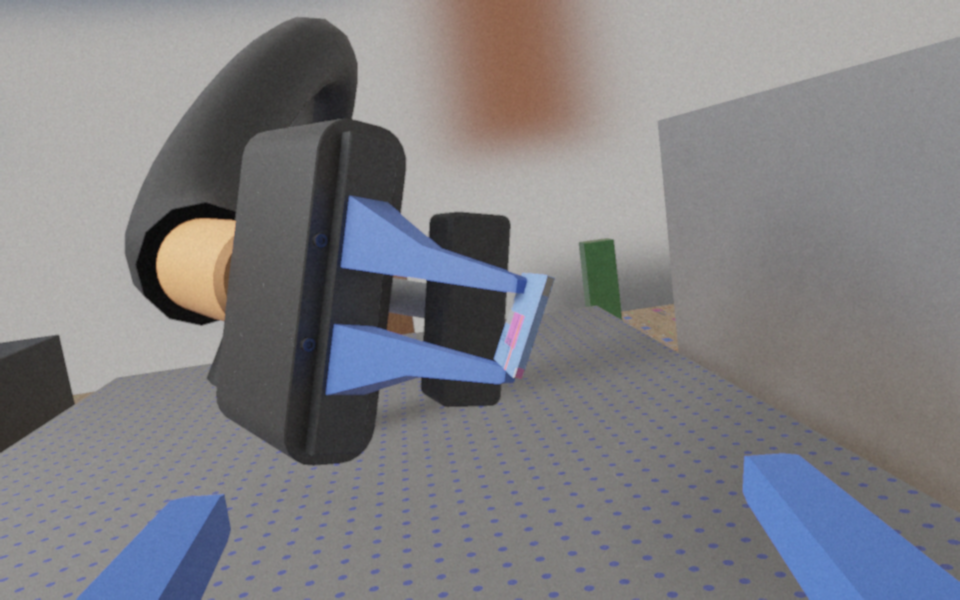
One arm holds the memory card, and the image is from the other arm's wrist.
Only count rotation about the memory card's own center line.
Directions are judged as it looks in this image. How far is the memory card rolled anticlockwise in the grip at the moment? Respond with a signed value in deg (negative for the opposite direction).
-10.9

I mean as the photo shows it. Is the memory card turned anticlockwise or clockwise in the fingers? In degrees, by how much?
10.9° clockwise

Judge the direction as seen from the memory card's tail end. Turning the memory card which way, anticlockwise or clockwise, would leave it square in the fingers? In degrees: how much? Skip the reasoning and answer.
10.9° clockwise

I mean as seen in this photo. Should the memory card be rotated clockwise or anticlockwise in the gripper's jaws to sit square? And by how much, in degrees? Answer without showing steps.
10.9° anticlockwise
